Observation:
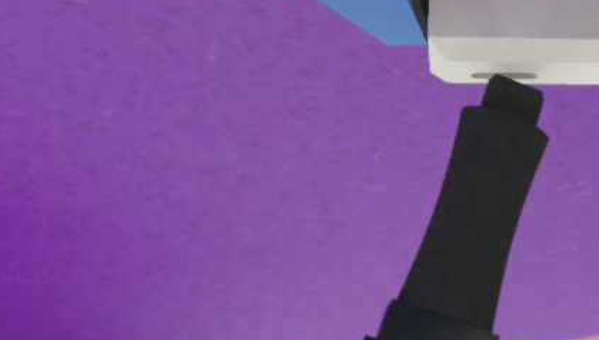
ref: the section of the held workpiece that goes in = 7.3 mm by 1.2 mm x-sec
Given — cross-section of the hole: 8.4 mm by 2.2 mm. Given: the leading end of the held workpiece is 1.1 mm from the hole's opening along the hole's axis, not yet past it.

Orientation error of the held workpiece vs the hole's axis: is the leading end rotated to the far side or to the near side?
Far side
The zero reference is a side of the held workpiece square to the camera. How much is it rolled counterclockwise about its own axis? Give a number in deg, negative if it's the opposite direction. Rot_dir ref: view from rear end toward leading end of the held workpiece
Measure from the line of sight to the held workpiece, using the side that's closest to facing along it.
-7
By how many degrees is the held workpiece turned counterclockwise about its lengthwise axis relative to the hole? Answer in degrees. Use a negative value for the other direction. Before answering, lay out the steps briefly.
Across its leading end, its midline runs from [495, 75] to [541, 92]
Matched to the hole, that would run from [494, 77] to [542, 90]
So it's rolled about 12° clockwise
Answer: -12
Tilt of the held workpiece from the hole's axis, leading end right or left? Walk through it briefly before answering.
Leading end at [518, 84]
30 mm back along its center line: [444, 315]
If it were straight, that would be at [519, 333]
The difference has a component of 73.6 px left
At about 9.03 px/mm, that's 73.6 / 9.03 = 8.2 mm
Its rear end leans asin(8.2 / 30) = 16° that way, so its leading end points right
Answer: Right
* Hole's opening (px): [504, 76]
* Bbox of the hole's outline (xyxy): [471, 72, 538, 79]
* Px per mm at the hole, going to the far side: 2.8
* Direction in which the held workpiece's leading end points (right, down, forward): [0.25, -0.83, 0.50]
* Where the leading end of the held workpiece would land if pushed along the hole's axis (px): [518, 75]
